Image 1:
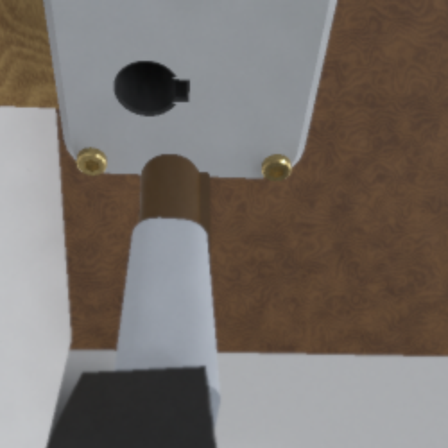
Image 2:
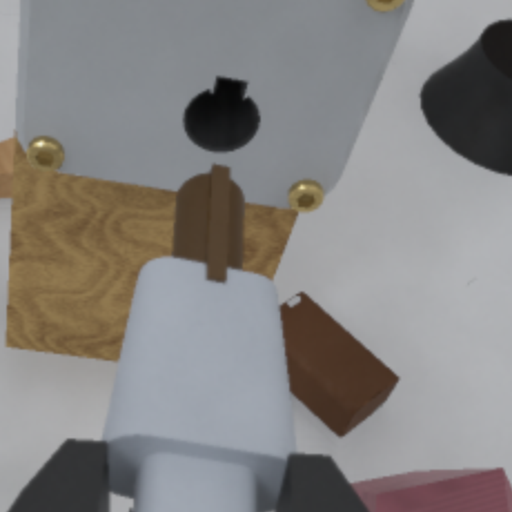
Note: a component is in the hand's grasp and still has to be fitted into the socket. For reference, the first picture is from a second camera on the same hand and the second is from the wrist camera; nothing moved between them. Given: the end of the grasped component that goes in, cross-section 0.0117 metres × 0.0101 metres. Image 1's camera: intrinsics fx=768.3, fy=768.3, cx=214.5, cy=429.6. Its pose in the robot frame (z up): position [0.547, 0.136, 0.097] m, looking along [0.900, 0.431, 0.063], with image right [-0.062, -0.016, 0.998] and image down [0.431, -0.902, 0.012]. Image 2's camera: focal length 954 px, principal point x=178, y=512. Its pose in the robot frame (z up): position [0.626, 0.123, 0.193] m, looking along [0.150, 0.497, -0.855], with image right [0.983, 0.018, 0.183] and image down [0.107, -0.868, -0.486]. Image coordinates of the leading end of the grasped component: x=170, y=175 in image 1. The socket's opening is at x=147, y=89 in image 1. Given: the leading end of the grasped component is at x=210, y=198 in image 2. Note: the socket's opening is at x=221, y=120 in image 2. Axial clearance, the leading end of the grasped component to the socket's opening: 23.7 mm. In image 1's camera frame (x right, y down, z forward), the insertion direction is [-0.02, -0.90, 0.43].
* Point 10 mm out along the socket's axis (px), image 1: x=146, y=128
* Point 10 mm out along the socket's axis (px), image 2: x=221, y=162
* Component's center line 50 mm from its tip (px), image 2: x=195, y=491
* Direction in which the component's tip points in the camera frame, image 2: [0.05, -0.87, 0.49]
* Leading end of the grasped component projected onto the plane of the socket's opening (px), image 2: x=210, y=94
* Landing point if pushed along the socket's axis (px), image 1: x=171, y=77
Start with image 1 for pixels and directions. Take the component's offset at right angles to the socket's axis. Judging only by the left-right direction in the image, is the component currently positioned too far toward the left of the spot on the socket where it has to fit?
No
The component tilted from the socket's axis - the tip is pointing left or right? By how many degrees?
Right, 1 deg
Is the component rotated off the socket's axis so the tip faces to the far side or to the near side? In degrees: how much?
Far side, 2 deg
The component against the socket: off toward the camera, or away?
toward the camera
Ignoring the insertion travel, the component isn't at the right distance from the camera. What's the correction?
Move it farther from the camera.
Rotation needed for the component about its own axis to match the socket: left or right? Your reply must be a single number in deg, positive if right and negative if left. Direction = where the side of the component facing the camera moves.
-2
